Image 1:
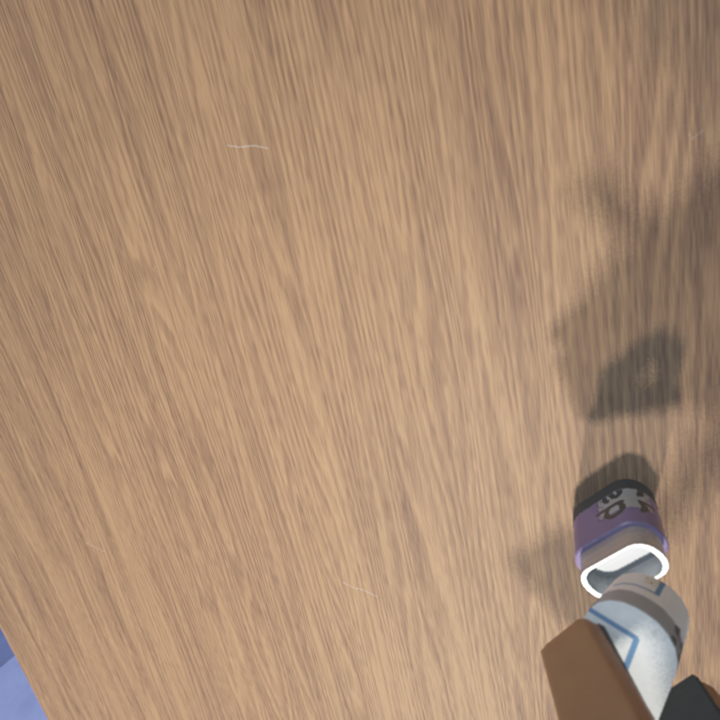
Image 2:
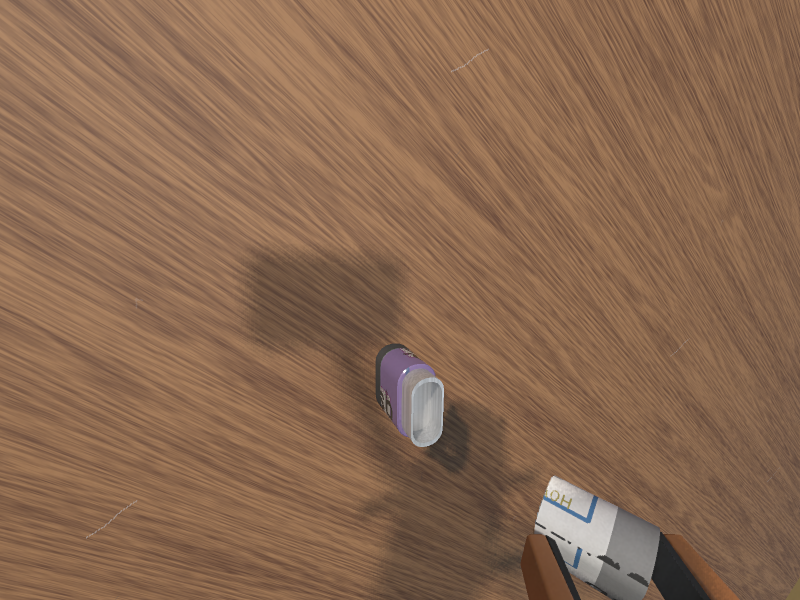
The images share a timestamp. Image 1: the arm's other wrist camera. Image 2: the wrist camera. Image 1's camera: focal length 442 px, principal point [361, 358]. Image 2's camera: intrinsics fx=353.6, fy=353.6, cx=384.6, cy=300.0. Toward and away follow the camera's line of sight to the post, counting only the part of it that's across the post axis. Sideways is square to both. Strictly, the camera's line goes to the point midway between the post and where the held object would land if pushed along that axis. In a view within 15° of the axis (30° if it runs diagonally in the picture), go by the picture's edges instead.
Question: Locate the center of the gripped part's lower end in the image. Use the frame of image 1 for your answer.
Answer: [635, 639]
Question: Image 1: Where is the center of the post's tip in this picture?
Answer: [622, 572]
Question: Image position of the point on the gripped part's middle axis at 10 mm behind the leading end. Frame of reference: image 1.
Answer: [628, 652]
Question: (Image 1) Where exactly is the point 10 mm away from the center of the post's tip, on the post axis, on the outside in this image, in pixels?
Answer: [626, 592]
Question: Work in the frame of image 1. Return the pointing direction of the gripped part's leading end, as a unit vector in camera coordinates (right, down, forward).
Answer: [0.65, 0.13, 0.75]
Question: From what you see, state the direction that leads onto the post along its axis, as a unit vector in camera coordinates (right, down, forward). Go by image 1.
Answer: [0.39, -0.31, 0.87]
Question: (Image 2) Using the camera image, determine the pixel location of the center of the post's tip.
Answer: [427, 412]
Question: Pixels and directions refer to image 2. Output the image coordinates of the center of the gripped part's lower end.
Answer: [543, 513]
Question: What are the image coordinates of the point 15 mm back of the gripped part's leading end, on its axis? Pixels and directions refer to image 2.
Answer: [591, 540]
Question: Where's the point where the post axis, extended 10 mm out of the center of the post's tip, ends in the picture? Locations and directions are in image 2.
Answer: [438, 424]
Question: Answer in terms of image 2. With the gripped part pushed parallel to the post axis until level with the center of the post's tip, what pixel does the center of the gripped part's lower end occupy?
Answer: [461, 432]
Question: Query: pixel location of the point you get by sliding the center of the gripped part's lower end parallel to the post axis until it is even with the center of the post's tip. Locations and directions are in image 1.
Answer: [615, 522]
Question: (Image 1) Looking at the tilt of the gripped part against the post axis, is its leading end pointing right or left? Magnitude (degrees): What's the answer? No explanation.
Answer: 12 degrees right
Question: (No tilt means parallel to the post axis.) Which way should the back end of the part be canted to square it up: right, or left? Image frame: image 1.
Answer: It should be canted right.
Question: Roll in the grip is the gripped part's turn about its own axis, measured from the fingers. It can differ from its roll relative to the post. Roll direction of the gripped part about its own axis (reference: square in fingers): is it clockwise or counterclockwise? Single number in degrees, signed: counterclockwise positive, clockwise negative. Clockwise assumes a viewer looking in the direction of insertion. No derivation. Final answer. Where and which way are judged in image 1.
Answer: 25
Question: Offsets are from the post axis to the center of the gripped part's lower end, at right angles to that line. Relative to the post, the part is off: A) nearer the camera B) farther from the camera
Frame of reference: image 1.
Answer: A
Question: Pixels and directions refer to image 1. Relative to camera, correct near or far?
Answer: Far
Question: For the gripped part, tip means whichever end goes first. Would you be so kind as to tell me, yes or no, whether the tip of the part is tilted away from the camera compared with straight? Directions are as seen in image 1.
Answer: Yes
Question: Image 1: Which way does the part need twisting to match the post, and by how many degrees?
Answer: Clockwise, 30°
